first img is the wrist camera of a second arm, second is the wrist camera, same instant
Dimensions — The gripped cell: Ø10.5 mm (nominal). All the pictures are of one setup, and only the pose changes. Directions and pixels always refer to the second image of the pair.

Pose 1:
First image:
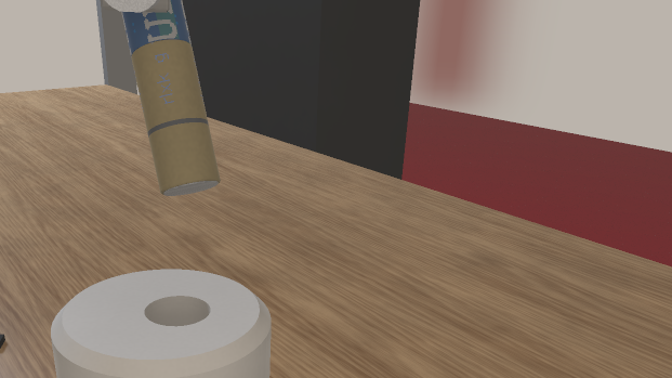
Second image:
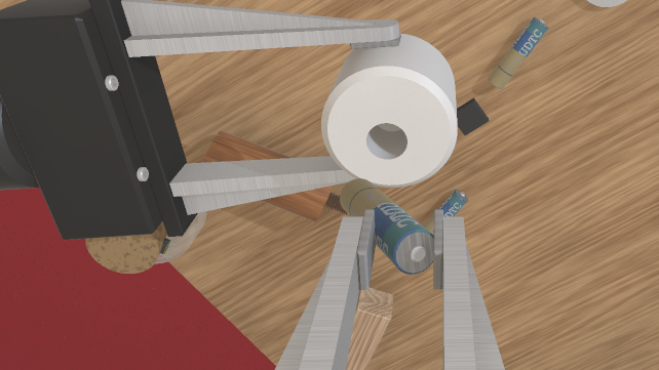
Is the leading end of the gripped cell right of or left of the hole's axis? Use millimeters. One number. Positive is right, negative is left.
-5.1
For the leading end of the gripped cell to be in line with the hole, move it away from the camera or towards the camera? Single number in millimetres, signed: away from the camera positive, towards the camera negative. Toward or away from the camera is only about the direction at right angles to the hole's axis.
-5.2
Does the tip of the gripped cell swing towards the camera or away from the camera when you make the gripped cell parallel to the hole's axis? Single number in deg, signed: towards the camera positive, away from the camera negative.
19
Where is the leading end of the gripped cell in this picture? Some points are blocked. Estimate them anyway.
(357, 196)

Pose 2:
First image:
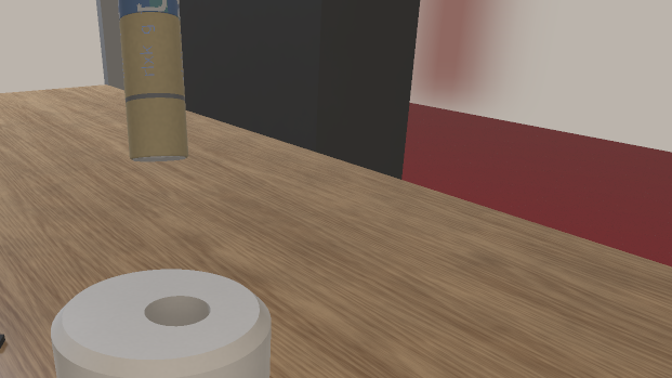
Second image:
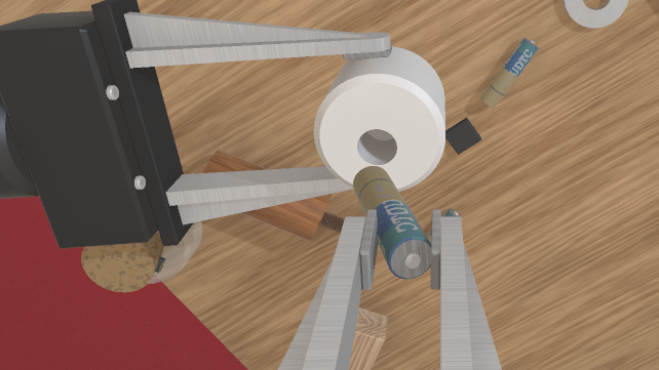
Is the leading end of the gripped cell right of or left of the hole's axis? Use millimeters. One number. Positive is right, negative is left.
0.7
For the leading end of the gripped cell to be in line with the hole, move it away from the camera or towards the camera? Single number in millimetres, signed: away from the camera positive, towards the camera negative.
2.5
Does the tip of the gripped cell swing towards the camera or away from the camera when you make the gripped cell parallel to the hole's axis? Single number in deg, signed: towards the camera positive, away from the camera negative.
8
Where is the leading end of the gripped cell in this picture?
(371, 182)

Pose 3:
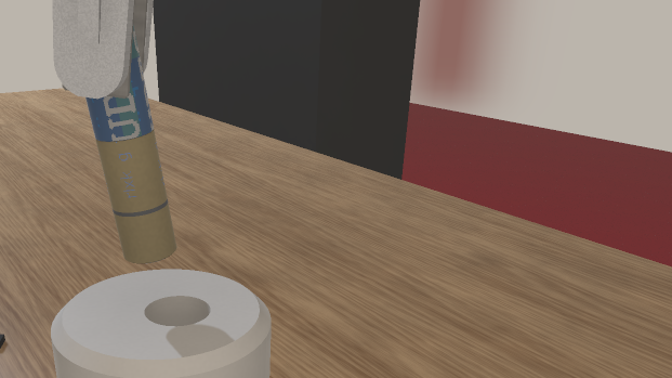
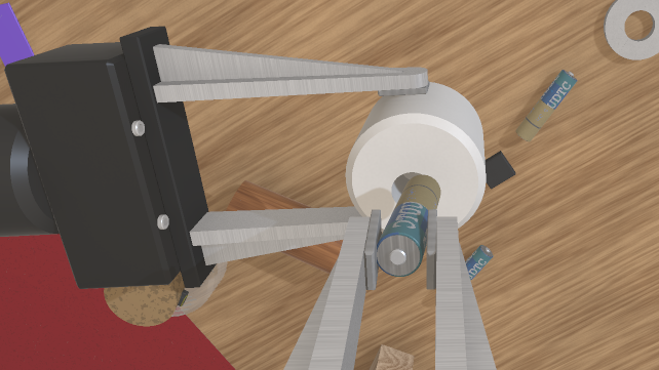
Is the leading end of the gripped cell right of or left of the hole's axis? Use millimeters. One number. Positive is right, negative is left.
3.0
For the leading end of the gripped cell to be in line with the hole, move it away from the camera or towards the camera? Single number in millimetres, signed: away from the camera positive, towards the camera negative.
5.8
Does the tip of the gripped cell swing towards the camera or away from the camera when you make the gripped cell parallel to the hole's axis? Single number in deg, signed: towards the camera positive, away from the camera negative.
7
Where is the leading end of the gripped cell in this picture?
(423, 191)

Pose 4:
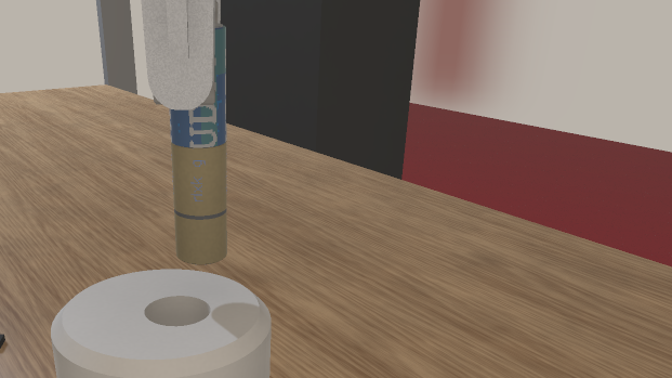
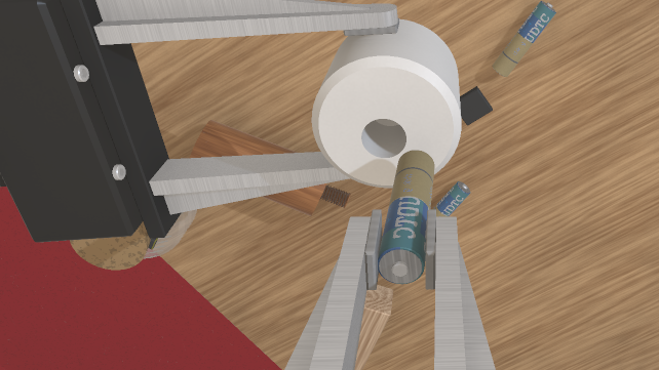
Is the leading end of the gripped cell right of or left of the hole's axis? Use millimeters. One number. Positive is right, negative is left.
10.1
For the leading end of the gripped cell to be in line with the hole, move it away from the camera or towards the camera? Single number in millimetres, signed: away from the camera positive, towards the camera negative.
-3.0
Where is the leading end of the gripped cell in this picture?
(416, 165)

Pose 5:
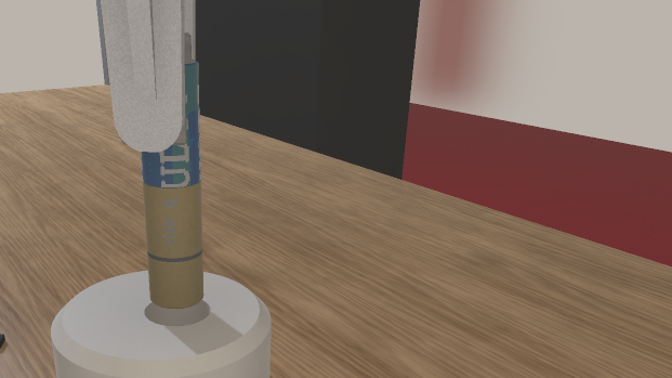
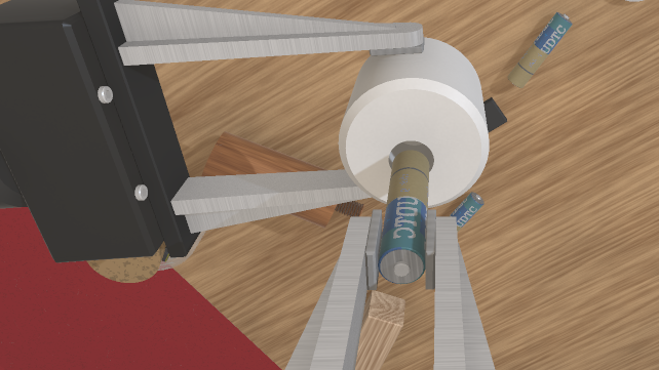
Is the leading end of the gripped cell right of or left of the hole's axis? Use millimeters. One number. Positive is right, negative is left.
0.0
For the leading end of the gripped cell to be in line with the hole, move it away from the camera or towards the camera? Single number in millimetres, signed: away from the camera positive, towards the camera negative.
0.0
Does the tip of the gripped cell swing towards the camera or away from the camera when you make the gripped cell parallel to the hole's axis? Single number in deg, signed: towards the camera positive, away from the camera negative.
0
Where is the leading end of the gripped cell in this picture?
(410, 165)

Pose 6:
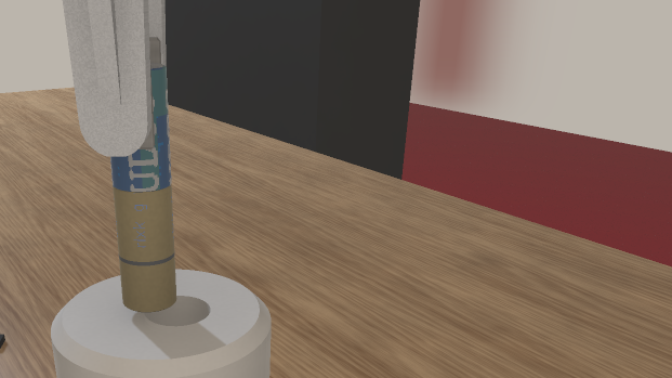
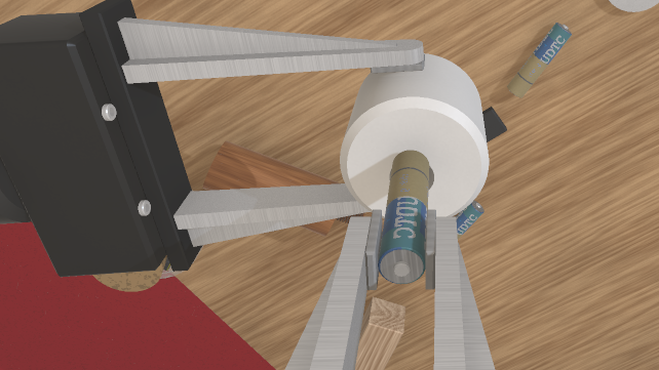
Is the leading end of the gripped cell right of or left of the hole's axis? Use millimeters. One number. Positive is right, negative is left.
-0.6
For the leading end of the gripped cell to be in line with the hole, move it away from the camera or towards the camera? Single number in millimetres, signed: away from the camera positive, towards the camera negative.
5.3
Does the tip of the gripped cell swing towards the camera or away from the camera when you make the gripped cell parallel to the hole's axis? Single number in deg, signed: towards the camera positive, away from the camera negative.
0
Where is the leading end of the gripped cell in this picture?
(410, 165)
